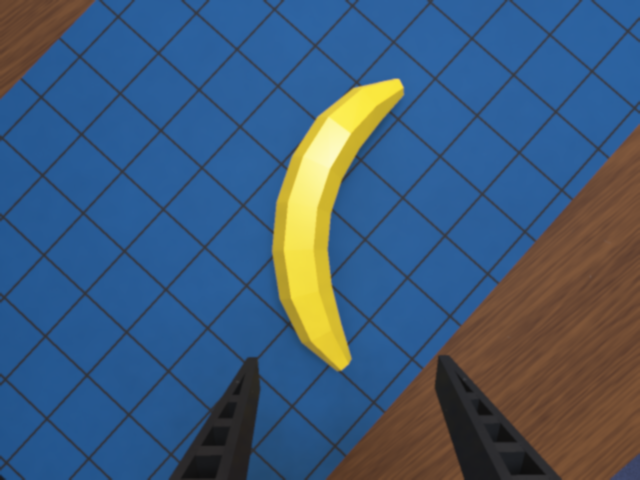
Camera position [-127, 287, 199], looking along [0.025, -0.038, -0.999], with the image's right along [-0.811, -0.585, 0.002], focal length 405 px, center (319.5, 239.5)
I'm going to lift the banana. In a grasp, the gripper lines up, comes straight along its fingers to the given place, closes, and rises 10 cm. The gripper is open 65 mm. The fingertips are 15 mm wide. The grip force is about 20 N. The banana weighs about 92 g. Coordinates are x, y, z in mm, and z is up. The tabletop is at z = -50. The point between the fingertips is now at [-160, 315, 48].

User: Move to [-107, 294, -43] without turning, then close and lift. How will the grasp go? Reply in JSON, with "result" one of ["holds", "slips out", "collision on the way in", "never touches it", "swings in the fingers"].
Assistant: {"result": "holds"}

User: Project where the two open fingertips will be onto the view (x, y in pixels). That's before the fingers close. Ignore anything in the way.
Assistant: [229, 248] and [338, 247]

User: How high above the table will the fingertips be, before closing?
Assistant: 7 mm

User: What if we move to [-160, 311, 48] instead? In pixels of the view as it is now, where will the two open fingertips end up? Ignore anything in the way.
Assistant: [264, 365] and [441, 363]

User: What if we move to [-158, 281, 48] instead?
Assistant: [308, 293] and [483, 291]

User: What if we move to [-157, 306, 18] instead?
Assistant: [274, 333] and [421, 331]

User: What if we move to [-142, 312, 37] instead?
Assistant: [229, 331] and [393, 329]

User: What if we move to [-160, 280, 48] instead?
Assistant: [315, 295] and [490, 293]

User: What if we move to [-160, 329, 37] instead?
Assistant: [242, 394] and [408, 392]

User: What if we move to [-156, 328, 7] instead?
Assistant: [247, 365] and [386, 363]
